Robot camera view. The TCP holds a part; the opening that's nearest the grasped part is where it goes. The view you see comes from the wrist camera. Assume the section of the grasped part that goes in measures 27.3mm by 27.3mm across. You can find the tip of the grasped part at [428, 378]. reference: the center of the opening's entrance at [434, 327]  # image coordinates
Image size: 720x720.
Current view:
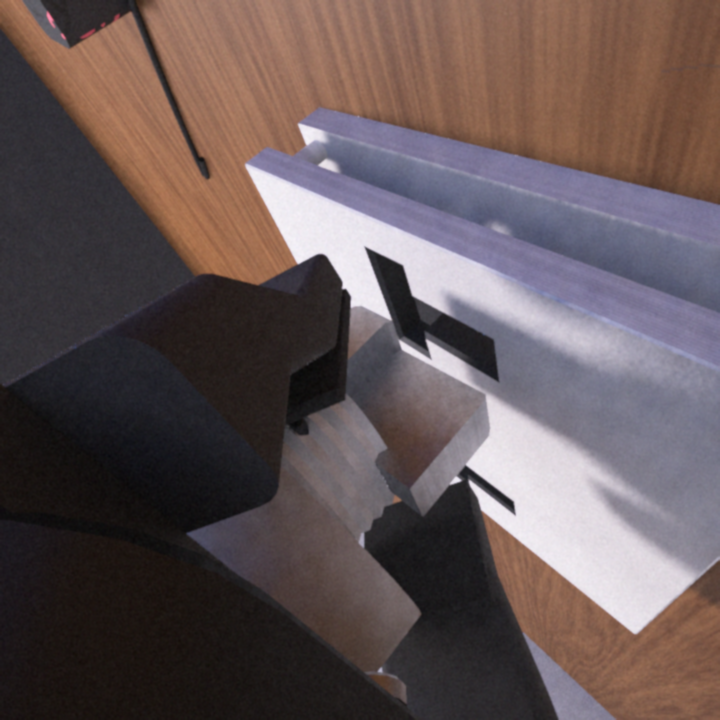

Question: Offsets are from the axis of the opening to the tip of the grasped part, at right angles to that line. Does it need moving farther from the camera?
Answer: Yes.
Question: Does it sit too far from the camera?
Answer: No.
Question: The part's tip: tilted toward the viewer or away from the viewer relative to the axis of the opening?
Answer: Away
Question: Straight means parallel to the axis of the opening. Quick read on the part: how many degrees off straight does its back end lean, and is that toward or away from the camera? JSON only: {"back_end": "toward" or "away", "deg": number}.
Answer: {"back_end": "toward", "deg": 4.2}
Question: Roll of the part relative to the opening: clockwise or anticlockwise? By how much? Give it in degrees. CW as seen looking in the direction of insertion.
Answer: Anticlockwise, 1.4 degrees
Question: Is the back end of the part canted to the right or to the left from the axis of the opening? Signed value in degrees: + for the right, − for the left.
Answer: 1.4
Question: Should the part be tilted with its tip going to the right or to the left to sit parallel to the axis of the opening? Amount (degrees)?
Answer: Right, 1.4 degrees
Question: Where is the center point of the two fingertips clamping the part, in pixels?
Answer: [358, 422]
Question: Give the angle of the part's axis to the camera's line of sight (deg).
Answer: 67.7 degrees
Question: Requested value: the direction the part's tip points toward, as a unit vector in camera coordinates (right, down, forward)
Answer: [0.67, -0.67, 0.31]
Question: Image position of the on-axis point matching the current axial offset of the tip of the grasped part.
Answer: [401, 360]
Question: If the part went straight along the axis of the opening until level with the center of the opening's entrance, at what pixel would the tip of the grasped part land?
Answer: [462, 343]
